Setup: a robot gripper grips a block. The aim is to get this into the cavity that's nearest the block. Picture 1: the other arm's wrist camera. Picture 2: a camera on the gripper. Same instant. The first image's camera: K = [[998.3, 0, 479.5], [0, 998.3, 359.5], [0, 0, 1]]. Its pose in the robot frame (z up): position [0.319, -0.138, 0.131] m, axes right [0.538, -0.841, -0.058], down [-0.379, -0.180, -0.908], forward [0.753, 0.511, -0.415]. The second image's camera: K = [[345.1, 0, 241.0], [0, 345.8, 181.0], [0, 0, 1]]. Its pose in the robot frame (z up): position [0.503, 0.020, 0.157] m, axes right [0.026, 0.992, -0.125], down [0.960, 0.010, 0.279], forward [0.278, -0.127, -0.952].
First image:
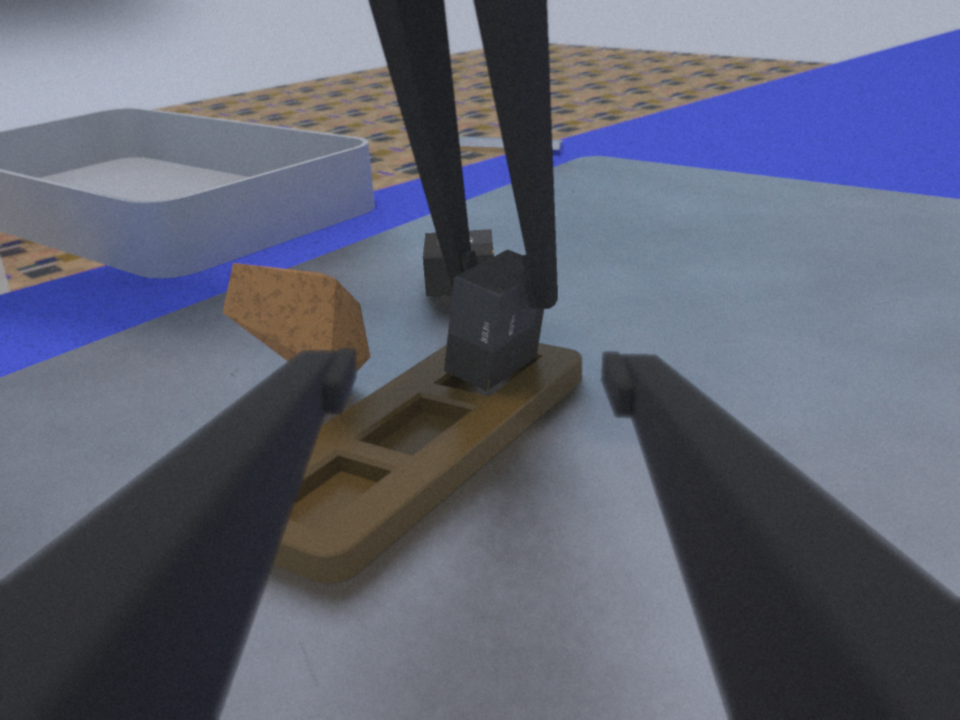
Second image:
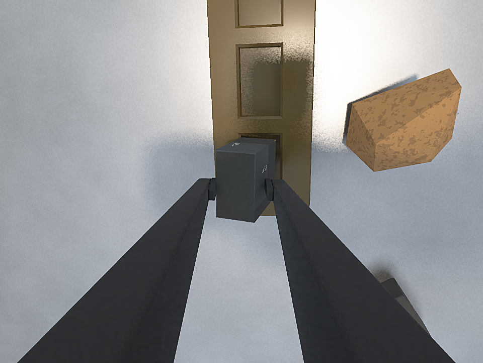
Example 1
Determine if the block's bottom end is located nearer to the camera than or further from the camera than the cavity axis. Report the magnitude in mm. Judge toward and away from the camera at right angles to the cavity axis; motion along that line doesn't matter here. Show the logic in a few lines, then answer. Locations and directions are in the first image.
The first image: leading end at [491, 364], cavity at [489, 369]
The second image: leading end at [258, 167], cavity at [260, 167]
Let g be the gap along the axis, d the offset away from the first image's camera, and s the offset to the right in the first image
s ≈ 0.6 mm
In the first image it looks 1.2 mm out along the axis: 0.91 g + 0.42 d = 1.2
In the second image it looks -0.8 mm across the axis (right is positive): 0.77 d - 0.64 s = -0.8
Solving: g = 1.6 mm, d = -0.5 mm
Final answer: Nearer, 0.5 mm
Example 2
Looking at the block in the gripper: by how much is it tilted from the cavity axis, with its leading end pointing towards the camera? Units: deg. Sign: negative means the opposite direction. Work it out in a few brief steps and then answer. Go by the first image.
If it were straight, the block would be seen about 65° from end-on
It's seen about 59° from end-on
Its rear end leans 65 - 59 = 6° nearer to the camera, so its leading end points further from the camera
Final answer: -6
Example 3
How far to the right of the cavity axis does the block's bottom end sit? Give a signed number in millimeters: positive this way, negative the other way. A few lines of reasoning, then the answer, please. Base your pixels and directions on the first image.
Leading end at [491, 364], cavity at [489, 369]
Gap along the axis ≈ 1.6 mm
Pushed straight in, it lands at [491, 369]
Its miss has a component of 2.2 px to the right
Scale that way ≈ 3.42 px/mm
Offset = 2.2 / 3.42 = 0.6 mm
Final answer: 0.6
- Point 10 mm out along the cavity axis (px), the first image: [487, 337]
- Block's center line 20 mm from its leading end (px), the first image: [499, 304]
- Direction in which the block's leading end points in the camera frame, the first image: [-0.11, 0.85, 0.51]
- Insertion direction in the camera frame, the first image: [0.06, 0.91, 0.42]
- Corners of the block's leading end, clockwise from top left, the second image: [243, 138], [275, 140], [273, 196], [242, 192]
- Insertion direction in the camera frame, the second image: [0.12, -0.28, 0.95]
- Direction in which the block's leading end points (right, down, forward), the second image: [0.32, -0.27, 0.91]
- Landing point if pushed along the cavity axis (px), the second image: [258, 166]
